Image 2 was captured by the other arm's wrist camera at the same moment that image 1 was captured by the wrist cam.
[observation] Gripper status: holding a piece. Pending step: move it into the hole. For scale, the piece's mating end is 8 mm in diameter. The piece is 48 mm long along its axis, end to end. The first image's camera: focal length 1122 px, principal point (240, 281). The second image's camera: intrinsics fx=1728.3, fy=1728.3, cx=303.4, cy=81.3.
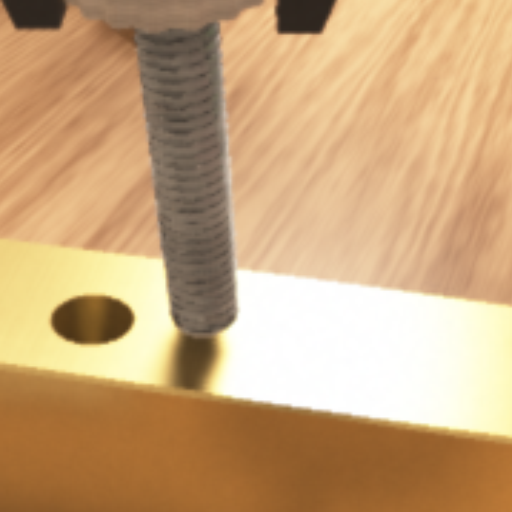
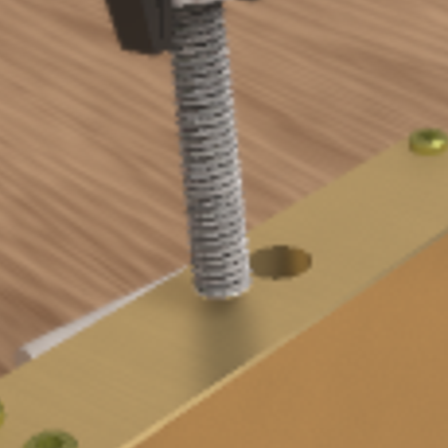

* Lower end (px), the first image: (205, 314)
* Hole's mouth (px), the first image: (92, 319)
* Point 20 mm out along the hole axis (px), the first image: (88, 164)
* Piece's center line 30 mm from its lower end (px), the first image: (182, 83)
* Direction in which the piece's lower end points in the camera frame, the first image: [0.05, 0.74, 0.67]
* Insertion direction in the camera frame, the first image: [-0.05, 0.81, 0.58]
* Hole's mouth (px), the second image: (278, 262)
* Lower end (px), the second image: (222, 288)
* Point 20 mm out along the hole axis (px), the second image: (272, 131)
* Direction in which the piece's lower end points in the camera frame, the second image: [0.08, 0.96, 0.26]
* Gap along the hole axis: 2 mm
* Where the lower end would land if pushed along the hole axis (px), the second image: (223, 302)
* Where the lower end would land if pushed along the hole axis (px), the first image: (204, 329)
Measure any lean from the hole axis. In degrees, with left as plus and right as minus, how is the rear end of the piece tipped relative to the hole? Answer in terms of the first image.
+6.2°
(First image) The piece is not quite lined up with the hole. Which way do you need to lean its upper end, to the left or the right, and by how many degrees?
To the right, 6.2°
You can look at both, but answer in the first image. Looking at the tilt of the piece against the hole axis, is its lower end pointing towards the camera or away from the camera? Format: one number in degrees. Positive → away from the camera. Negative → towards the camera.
6.1
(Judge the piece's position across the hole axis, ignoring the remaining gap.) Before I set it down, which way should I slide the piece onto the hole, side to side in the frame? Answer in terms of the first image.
Left
